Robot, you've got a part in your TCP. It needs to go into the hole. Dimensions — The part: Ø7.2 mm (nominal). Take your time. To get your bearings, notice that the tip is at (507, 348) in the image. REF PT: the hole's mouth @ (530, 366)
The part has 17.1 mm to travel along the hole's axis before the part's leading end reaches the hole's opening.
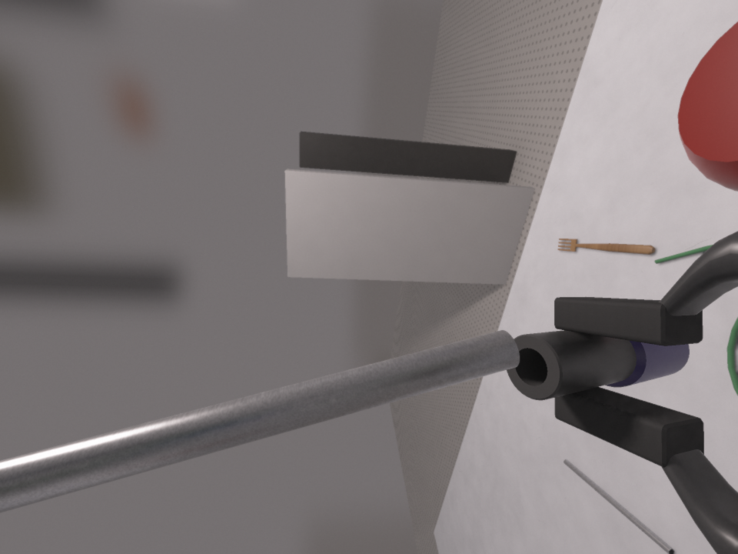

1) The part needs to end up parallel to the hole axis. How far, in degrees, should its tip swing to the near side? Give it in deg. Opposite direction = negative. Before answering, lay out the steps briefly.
If it were straight, the part would be seen about 41° from end-on
It's seen about 62° from end-on
Its tail end leans 62 - 41 = 21° to the far side, so its tip points to the near side
So: -21

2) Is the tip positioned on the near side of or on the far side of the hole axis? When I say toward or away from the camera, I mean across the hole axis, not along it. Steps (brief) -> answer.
Tip at (507, 348), hole at (530, 366)
Gap along the axis ≈ 17.1 mm
Pushed straight in, it lands at (563, 341)
Its miss has a component of 39.0 px to the near side
Scale that way ≈ 3.95 px/mm
Offset = 39.0 / 3.95 = 9.9 mm
So: near side

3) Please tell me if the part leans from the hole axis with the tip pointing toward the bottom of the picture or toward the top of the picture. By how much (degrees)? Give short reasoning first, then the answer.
Tip at (507, 348)
50 mm back along its center line: (238, 421)
If it were straight, that would be at (222, 384)
The difference has a component of 39.5 px toward the bottom of the picture
At about 7.32 px/mm, that's 39.5 / 7.32 = 5.4 mm
Its tail end leans asin(5.4 / 50) = 6° that way, so its tip points toward the top of the picture
So: up, 6 degrees
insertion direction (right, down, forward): [0.89, 0.01, 0.46]
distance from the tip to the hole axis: 10.8 mm
